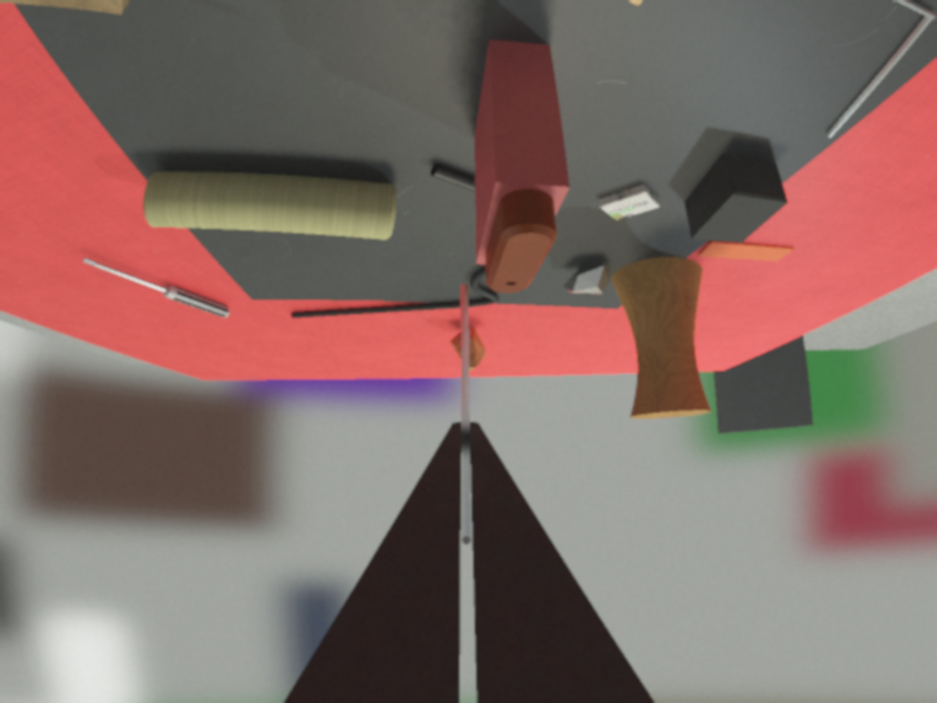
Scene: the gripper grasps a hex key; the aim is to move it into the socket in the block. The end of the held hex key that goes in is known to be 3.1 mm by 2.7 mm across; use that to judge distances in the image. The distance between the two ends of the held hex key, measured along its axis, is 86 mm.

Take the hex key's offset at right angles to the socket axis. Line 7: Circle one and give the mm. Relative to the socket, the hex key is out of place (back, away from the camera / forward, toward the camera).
Forward, toward the camera, 5 mm
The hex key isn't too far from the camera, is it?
No, it isn't.
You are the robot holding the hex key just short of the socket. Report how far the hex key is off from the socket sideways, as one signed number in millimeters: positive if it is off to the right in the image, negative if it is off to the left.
-16 mm
